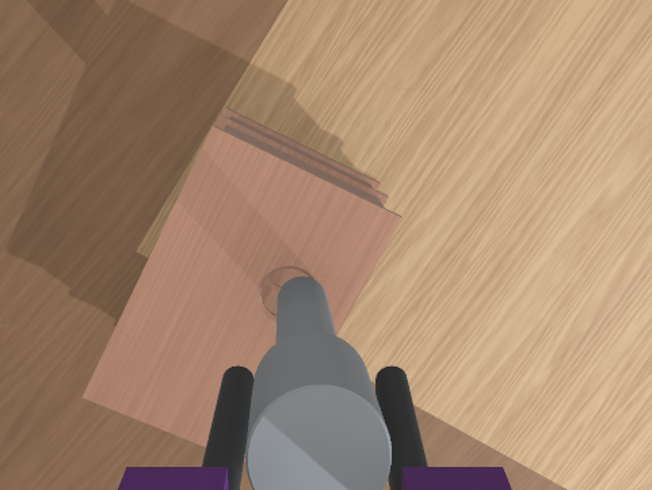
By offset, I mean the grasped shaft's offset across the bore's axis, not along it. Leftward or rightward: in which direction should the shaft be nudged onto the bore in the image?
Leftward

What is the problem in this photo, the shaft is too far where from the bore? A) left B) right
B

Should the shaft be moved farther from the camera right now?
No

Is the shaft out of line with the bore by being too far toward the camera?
No

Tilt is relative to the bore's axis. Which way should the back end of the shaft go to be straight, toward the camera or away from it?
Away from the camera, by 9°.

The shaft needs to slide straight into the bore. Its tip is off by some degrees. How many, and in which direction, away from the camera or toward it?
9 degrees, away from the camera.

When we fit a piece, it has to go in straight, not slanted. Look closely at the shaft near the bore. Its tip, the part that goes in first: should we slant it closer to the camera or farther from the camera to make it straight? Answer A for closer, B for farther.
A
